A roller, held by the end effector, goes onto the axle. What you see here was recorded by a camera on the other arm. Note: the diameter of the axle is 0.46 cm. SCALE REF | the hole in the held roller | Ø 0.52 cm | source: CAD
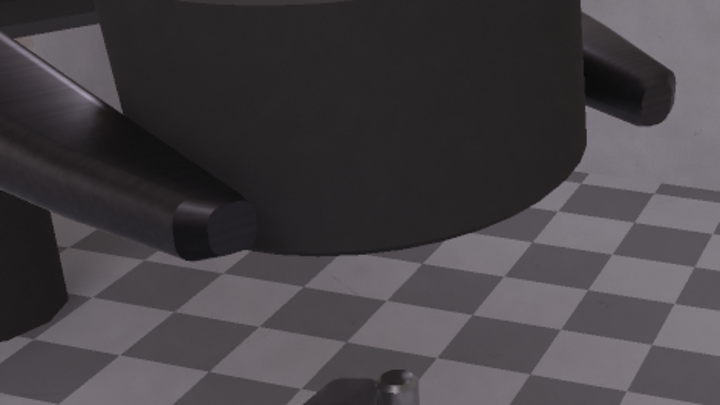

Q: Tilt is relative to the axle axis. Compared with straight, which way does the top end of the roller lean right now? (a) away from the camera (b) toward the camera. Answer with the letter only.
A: b
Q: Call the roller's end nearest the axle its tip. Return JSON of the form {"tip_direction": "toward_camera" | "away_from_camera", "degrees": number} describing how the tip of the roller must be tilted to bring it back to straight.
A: {"tip_direction": "toward_camera", "degrees": 3}
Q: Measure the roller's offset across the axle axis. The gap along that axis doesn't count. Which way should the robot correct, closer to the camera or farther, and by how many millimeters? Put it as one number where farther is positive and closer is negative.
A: -2 mm
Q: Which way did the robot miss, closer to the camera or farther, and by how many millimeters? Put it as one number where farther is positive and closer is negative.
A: +2 mm
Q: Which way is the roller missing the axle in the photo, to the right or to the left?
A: It's missing it to the left.
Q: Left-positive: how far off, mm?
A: 1 mm
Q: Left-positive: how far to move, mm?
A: -1 mm
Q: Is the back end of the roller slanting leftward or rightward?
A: It slants leftward.
